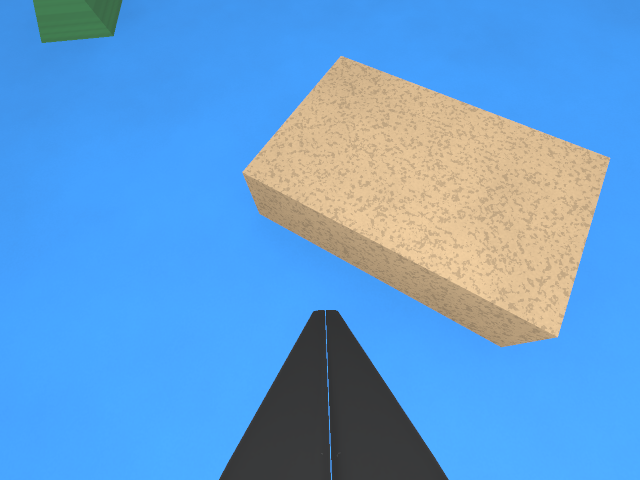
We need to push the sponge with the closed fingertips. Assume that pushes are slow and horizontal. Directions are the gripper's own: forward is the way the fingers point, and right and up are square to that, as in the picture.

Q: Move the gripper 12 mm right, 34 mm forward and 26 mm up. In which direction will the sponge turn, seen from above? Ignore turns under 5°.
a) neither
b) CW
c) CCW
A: b

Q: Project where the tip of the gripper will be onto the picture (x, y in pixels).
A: (354, 195)
